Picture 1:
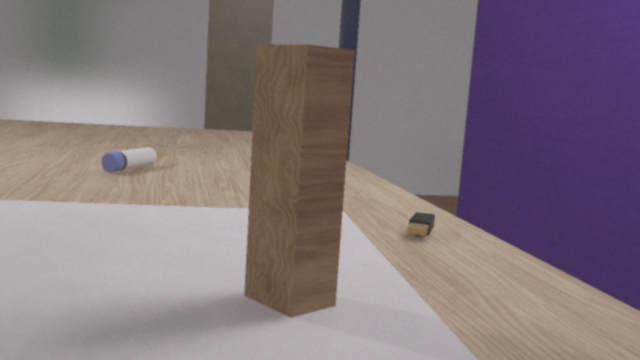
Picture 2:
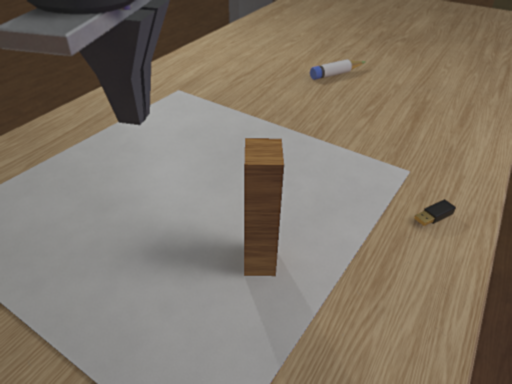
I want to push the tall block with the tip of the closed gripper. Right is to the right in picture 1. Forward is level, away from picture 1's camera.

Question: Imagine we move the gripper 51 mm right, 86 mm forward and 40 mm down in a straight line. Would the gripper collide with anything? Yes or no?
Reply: No
